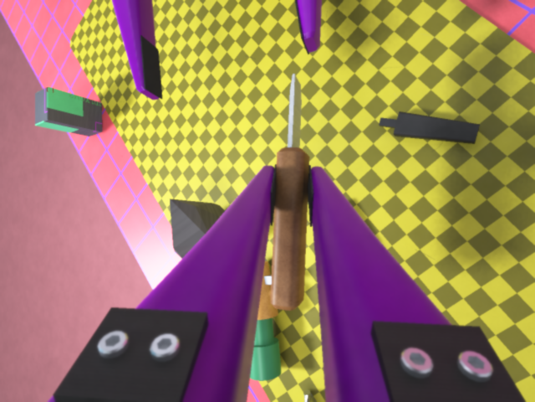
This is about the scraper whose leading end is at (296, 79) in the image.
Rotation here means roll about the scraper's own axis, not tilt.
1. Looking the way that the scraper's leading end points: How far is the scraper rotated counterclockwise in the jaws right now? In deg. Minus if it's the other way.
13

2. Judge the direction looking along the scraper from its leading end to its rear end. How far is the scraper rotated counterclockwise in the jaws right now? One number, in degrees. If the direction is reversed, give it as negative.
-13

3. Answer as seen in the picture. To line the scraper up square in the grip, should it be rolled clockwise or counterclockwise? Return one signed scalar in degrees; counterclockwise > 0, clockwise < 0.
-13
